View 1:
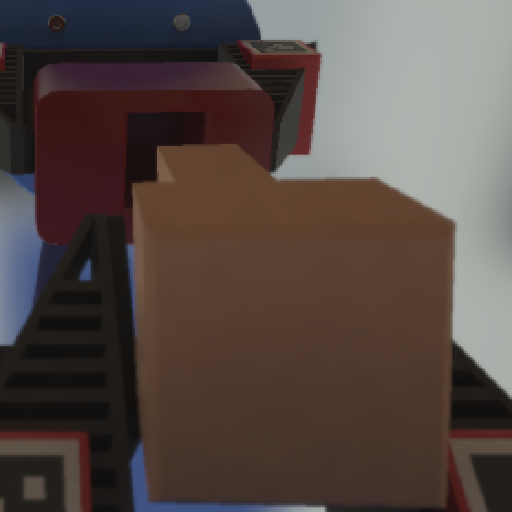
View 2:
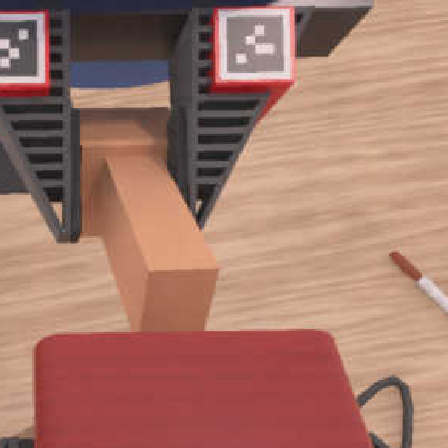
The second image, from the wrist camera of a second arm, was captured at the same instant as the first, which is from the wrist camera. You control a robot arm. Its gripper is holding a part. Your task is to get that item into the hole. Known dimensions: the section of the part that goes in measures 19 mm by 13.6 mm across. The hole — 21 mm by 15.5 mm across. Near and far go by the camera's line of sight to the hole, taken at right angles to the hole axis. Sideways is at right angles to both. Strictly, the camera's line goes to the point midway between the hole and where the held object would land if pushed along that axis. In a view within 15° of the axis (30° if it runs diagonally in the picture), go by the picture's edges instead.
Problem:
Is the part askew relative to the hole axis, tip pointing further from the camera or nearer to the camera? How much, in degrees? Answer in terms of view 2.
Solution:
9° nearer
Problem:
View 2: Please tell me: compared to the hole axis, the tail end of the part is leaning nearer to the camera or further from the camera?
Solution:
further
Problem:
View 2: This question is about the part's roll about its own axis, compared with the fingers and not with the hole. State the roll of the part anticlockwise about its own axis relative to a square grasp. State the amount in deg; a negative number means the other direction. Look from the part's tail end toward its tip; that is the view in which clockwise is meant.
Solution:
2
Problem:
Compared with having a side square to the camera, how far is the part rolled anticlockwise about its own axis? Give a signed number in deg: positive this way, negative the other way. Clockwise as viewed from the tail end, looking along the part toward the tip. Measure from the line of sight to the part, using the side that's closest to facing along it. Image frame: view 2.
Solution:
26
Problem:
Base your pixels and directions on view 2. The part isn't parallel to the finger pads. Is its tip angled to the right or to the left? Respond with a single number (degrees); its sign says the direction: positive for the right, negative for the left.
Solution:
5
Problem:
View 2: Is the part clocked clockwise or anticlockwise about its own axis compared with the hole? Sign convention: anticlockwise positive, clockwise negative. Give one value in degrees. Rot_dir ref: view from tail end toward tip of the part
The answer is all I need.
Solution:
2
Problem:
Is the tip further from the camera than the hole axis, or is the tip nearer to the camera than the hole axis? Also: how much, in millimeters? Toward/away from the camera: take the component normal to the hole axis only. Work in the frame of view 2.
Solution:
2.0 mm further
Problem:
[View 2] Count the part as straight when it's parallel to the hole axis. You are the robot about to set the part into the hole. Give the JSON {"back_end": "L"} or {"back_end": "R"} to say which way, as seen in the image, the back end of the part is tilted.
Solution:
{"back_end": "L"}
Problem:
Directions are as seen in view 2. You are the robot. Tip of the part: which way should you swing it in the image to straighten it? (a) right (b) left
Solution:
b
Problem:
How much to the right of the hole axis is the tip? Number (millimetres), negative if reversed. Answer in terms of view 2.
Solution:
1.5
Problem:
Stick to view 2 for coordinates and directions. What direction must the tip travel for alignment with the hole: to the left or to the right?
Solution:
left
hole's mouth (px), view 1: (164, 162)
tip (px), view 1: (197, 198)
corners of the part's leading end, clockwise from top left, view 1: (157, 146), (236, 144), (236, 250), (159, 251)
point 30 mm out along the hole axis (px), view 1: (195, 228)
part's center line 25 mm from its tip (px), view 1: (219, 237)
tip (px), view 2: (176, 309)
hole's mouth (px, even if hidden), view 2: (183, 396)
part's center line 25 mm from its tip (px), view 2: (148, 240)
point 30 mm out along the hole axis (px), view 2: (161, 272)
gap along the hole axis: 21.3 mm
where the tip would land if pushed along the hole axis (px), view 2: (193, 400)
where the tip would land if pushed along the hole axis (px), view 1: (175, 155)
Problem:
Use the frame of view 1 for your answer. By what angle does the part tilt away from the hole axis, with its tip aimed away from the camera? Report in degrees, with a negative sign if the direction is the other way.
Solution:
12
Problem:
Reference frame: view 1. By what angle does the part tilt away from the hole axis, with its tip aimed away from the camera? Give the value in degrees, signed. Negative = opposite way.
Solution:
12
